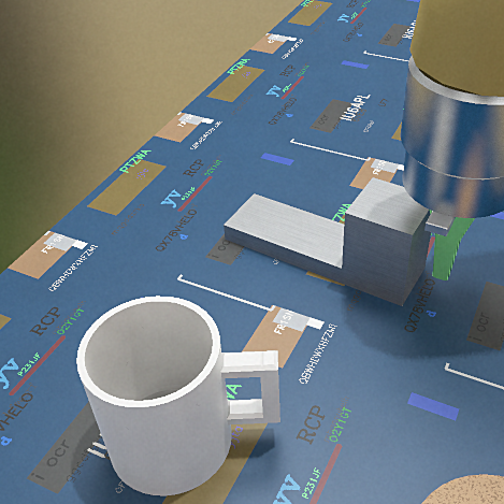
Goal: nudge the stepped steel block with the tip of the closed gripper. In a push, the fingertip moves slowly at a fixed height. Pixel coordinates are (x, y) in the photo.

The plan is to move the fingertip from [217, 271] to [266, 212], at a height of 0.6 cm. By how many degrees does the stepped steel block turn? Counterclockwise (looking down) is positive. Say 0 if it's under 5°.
-23
